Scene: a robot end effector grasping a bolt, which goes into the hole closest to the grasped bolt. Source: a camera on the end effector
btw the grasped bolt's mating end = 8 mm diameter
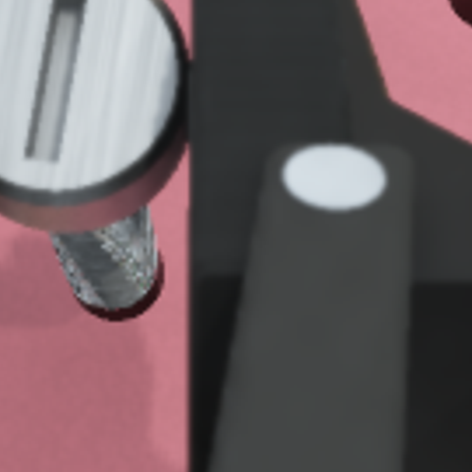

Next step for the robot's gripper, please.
Shift the bolt 0.10 cm up in the image. Then guide it straight in.

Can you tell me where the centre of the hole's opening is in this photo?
[116, 272]

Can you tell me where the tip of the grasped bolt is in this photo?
[111, 264]

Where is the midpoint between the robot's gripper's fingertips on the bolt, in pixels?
[69, 73]

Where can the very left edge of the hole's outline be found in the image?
[68, 273]

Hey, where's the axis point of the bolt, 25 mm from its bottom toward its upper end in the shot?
[92, 198]

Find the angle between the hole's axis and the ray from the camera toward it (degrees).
10.4

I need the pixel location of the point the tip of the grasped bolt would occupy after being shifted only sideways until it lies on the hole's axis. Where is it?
[111, 252]

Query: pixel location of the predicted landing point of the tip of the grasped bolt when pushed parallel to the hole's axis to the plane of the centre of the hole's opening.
[116, 283]

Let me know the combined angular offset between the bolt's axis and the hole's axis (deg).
0.8

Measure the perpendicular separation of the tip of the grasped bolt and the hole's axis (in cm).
0.10
